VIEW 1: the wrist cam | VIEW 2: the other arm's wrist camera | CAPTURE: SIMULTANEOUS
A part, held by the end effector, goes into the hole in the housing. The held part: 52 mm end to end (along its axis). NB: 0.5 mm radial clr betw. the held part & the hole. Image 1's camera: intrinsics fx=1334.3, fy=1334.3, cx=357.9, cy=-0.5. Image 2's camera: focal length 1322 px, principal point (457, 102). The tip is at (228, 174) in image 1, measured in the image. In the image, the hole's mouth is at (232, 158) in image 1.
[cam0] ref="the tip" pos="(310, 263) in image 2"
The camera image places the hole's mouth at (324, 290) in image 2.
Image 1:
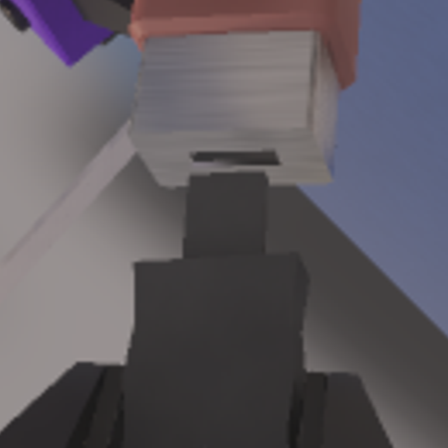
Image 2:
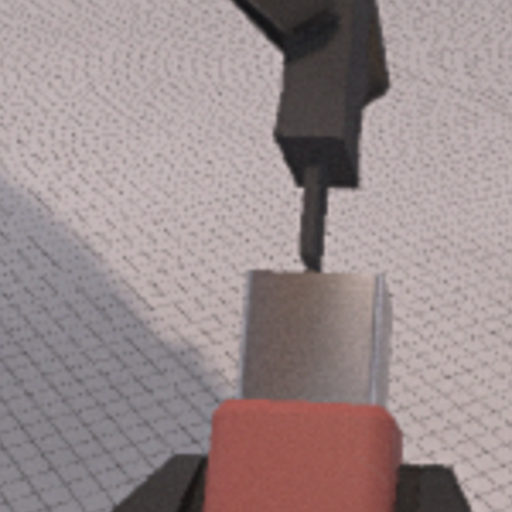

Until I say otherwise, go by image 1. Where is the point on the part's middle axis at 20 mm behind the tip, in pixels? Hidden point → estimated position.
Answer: (215, 402)

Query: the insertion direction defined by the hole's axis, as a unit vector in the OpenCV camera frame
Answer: [0.06, -0.83, 0.55]

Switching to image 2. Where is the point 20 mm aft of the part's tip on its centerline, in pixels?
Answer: (328, 46)

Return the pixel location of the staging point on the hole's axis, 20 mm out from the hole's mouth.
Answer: (340, 64)

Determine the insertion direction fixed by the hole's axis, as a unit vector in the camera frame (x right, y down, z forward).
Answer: [-0.04, 0.95, -0.31]

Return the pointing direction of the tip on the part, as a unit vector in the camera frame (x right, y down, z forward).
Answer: [-0.04, 0.93, -0.36]

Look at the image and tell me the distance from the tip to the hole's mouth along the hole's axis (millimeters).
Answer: 2.3 mm

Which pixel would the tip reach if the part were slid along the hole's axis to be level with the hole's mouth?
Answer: (308, 290)

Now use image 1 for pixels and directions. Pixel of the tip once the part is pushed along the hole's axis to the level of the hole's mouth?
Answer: (231, 151)

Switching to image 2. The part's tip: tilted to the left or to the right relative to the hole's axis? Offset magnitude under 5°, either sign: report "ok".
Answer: ok

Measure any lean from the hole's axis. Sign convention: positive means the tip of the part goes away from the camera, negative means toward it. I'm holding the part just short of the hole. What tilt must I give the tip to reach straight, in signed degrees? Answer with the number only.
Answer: 3.4

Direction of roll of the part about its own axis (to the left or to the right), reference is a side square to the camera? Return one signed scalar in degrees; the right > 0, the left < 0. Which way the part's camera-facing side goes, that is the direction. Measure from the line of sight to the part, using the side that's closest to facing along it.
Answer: -8.7
